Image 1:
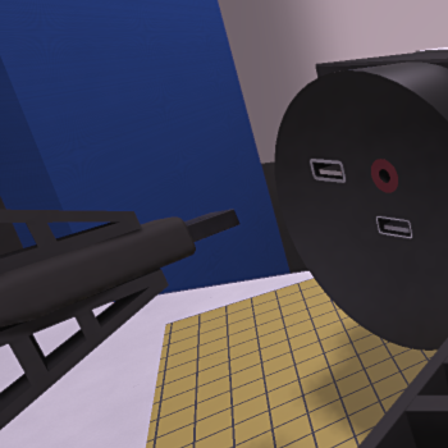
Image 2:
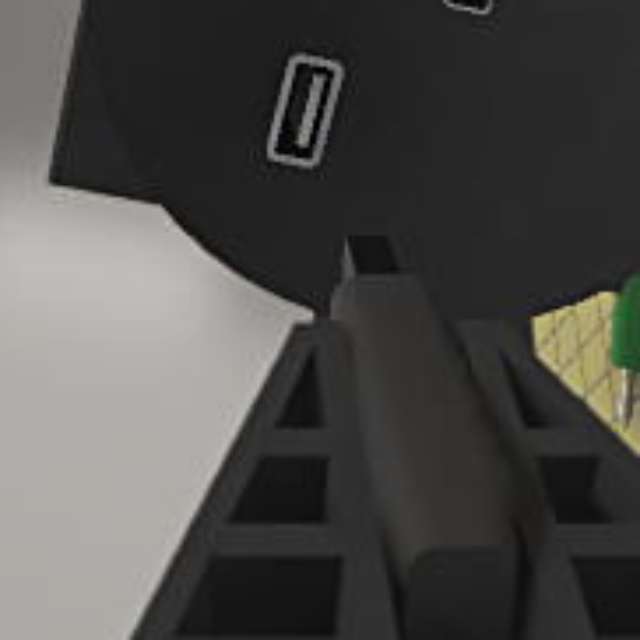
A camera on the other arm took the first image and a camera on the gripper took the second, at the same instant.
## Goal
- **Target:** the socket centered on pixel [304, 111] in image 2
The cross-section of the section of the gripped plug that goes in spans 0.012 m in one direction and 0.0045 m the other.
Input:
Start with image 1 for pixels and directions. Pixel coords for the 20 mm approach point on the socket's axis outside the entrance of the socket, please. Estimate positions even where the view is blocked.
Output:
(265, 192)

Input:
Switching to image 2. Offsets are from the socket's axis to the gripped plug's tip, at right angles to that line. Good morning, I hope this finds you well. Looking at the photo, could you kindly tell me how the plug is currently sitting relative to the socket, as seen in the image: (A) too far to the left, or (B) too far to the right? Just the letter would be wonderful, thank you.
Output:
B

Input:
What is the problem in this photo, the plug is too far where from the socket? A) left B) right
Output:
B

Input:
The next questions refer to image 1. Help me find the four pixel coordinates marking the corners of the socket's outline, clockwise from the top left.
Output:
(312, 161), (340, 164), (343, 179), (315, 176)

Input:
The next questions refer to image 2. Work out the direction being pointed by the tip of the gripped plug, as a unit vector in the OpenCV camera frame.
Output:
[0.00, -0.33, 0.95]

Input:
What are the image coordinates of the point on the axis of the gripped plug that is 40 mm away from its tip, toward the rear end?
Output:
(438, 548)

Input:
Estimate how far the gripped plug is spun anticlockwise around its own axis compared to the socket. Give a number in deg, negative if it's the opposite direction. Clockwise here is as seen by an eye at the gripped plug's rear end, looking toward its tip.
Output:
+12

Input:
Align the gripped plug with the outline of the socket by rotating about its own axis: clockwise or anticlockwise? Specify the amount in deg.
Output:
clockwise, 12 degrees

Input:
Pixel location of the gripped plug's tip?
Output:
(363, 285)

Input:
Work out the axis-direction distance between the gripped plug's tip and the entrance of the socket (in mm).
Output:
27.1 mm

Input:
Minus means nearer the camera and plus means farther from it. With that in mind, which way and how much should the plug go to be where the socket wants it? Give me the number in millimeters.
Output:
-10.1 mm

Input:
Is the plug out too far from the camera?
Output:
Yes

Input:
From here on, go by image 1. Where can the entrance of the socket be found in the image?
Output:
(327, 170)

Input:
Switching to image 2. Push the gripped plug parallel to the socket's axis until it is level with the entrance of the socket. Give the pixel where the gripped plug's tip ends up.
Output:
(333, 180)

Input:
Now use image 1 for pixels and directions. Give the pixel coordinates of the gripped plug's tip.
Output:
(225, 218)

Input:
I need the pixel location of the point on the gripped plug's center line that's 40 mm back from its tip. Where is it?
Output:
(16, 294)

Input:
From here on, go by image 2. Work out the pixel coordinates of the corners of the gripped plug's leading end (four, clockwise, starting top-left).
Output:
(344, 234), (387, 234), (381, 335), (339, 335)

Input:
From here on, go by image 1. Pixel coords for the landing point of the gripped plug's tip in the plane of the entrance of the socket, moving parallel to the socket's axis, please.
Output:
(313, 186)

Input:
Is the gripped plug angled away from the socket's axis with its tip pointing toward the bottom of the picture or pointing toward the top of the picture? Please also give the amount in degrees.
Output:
0 degrees

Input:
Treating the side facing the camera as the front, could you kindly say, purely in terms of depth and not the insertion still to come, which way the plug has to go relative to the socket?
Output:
Toward the front
